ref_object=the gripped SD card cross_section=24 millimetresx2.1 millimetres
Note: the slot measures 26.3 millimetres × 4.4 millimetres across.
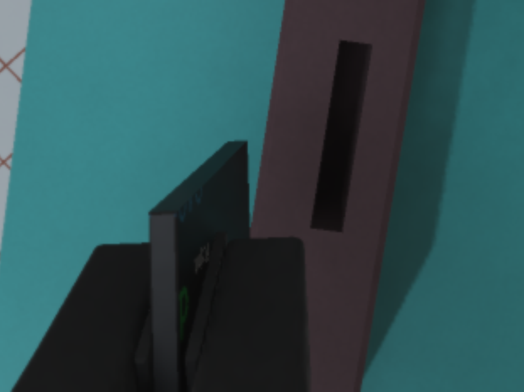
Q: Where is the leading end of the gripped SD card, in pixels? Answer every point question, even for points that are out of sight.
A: [241, 257]
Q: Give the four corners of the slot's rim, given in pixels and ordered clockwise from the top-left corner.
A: [339, 39], [372, 44], [342, 232], [310, 228]
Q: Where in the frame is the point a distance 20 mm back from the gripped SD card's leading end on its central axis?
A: [201, 325]
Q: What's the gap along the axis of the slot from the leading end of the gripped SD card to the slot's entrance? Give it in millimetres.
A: 28.1 mm
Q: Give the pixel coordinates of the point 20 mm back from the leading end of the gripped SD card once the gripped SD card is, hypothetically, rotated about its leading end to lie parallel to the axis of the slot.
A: [216, 374]
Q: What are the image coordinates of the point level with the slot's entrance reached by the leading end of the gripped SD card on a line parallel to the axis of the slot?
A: [263, 154]
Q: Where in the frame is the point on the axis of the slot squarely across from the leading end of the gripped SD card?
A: [340, 234]
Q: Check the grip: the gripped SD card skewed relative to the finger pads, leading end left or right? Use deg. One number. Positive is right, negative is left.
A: 2.3
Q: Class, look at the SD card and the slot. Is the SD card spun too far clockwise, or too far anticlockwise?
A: anticlockwise
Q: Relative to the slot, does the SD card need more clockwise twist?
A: Yes.
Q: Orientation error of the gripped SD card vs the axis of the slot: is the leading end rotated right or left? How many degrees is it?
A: 4.9° right
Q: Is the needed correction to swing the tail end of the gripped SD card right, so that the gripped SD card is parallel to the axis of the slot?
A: yes
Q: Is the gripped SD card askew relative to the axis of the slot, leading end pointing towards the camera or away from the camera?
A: away
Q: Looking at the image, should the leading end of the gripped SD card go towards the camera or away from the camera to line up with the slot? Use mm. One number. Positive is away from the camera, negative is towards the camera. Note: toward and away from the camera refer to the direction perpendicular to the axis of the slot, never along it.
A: -3.5
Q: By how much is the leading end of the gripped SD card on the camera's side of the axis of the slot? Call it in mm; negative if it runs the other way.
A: -3.5
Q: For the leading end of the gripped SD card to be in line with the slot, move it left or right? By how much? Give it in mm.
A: 10.0 mm right
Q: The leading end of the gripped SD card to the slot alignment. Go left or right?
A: right
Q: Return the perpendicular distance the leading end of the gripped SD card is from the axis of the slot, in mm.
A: 10.6
